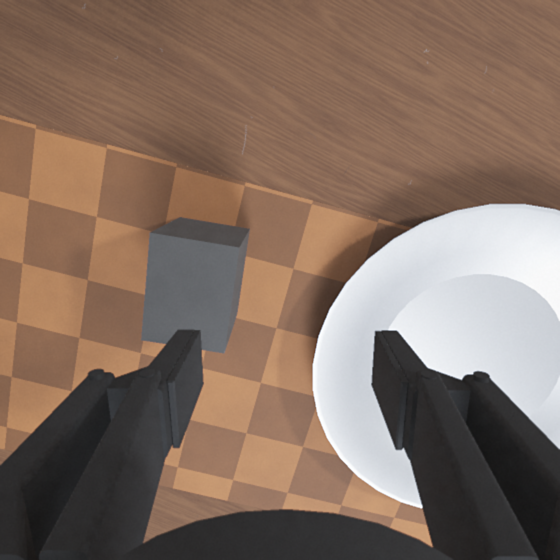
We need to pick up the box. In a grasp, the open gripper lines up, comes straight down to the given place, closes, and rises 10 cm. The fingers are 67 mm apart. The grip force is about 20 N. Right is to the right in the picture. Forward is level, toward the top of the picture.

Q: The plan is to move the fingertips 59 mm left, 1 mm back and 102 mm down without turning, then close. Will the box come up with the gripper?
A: Yes.

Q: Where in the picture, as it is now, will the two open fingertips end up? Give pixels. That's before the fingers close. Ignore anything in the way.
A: [141, 285] and [246, 285]

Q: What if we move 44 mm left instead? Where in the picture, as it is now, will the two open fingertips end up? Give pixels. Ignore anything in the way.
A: [91, 356] and [259, 357]

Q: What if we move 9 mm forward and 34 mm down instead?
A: [215, 306] and [359, 306]

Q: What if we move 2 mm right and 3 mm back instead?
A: [207, 363] and [376, 364]

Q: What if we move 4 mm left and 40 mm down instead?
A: [211, 319] and [348, 320]

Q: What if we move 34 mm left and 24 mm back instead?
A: [122, 408] and [285, 409]

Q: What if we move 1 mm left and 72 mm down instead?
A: [225, 298] and [345, 299]

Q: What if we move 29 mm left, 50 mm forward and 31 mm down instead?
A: [143, 219] and [298, 219]

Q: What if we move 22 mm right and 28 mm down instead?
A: [261, 329] and [408, 330]
